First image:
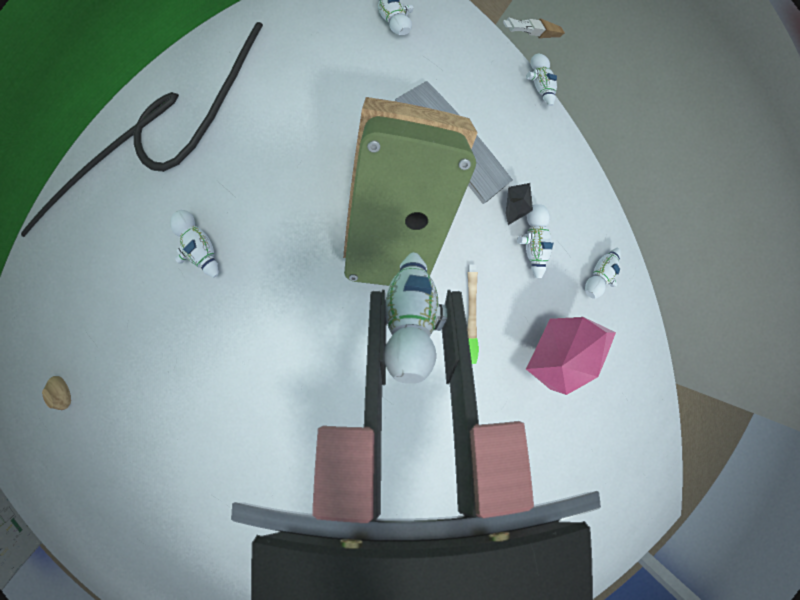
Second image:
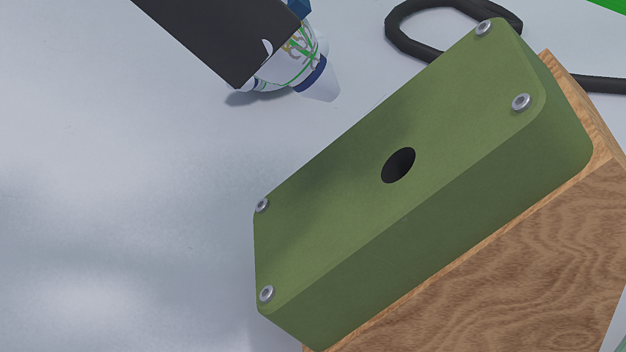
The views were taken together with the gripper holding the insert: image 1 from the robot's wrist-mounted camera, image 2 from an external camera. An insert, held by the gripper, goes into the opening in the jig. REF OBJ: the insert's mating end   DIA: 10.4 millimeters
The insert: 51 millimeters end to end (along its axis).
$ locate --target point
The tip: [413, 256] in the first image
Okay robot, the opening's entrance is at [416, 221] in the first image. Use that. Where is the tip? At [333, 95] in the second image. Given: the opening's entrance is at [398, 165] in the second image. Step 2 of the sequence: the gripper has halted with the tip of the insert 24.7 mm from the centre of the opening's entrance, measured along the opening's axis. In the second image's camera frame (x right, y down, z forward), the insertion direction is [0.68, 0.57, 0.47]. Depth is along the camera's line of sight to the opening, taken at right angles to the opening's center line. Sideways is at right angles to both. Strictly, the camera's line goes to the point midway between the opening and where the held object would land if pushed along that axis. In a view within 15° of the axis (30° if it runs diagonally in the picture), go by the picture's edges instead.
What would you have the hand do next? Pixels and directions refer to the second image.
Swing the insert's rear end 4° closer to the camera, pivoting on its tip. Move the insert 2.1 mm down in the image and 2.1 mm closer to the camera. Then guide it straight in.
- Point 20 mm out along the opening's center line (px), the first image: [418, 251]
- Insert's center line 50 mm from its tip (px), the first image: [409, 375]
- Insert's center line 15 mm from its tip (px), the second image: [288, 54]
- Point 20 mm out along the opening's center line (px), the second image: [344, 116]
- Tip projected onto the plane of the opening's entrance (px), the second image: [400, 155]
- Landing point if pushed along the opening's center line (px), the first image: [411, 218]
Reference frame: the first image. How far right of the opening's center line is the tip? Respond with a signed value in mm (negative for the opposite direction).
-2.2
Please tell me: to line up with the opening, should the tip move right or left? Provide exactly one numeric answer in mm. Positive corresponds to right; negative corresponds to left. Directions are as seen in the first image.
2.2
